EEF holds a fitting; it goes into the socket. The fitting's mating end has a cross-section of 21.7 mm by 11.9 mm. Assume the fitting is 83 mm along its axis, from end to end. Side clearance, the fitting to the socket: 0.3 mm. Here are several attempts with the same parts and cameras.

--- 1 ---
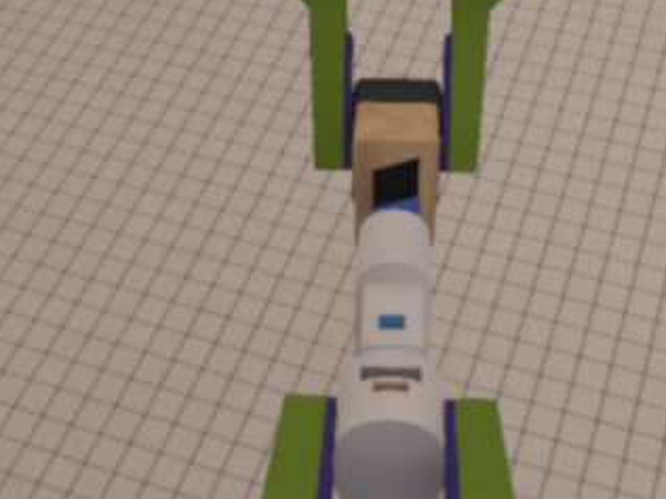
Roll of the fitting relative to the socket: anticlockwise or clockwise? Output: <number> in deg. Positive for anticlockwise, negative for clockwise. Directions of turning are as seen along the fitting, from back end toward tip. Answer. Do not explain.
0
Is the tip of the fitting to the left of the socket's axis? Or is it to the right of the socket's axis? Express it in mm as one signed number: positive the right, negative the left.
0
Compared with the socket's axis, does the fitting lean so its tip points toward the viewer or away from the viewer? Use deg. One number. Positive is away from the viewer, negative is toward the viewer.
0
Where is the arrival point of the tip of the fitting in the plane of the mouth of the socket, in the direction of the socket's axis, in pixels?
(395, 194)
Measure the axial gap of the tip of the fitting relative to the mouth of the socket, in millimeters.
20

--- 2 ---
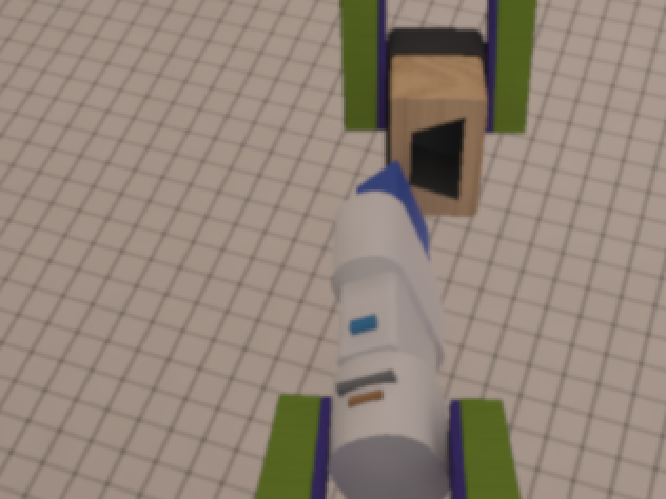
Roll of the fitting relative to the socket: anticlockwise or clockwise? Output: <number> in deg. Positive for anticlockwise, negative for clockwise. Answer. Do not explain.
22
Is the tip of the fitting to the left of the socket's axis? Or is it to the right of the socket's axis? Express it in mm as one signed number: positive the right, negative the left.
-11
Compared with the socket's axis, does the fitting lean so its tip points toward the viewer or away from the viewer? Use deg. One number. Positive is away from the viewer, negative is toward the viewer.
-5
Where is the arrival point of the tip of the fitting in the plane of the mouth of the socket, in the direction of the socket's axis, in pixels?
(390, 193)
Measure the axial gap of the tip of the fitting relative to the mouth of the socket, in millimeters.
3
